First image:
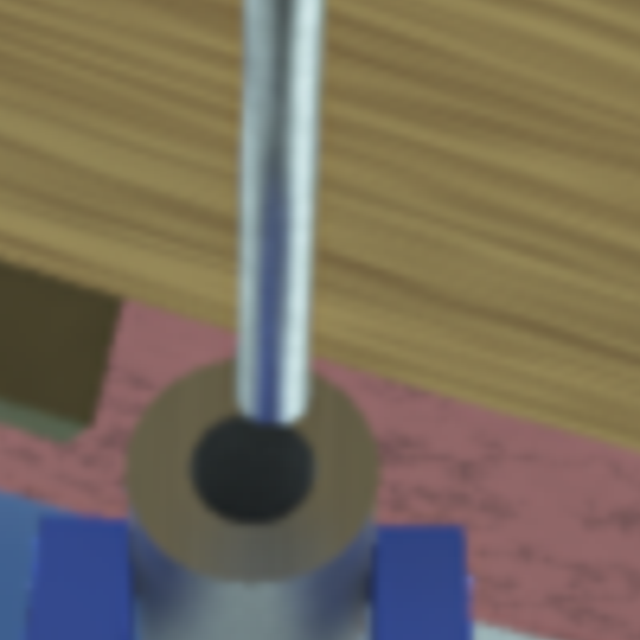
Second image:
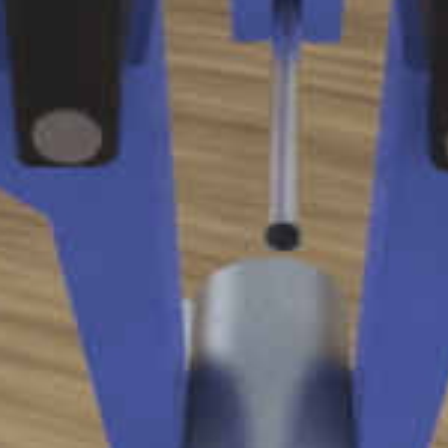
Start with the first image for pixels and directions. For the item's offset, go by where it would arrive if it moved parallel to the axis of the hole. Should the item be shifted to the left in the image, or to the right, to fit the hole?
It should be shifted to the left.
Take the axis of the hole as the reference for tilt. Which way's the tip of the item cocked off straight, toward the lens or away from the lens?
Toward
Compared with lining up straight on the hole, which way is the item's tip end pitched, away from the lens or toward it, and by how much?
Toward the lens, 10.4°
